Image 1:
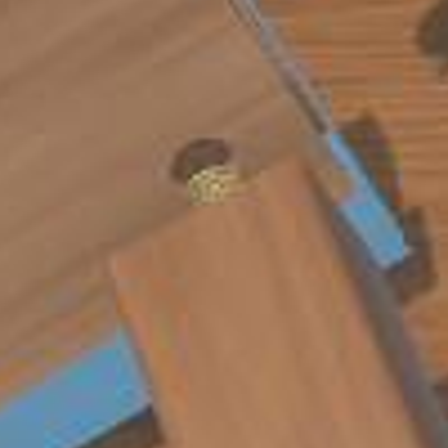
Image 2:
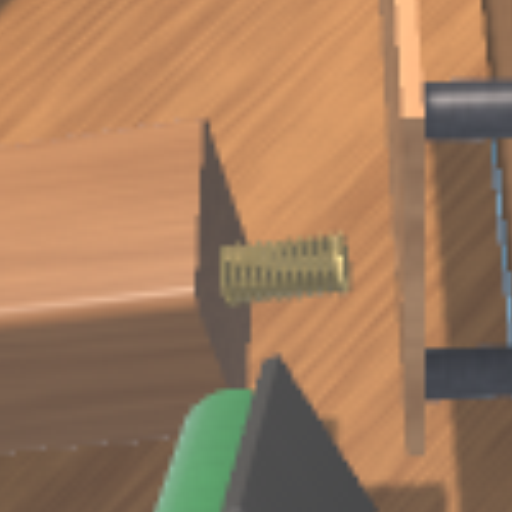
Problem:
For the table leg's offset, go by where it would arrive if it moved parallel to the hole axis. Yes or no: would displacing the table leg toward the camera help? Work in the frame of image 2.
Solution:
No
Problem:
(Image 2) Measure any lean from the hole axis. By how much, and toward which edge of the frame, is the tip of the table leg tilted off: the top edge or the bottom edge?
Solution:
4° toward the top edge
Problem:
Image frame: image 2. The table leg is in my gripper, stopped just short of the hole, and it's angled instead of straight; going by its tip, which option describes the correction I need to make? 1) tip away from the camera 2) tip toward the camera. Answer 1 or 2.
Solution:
1
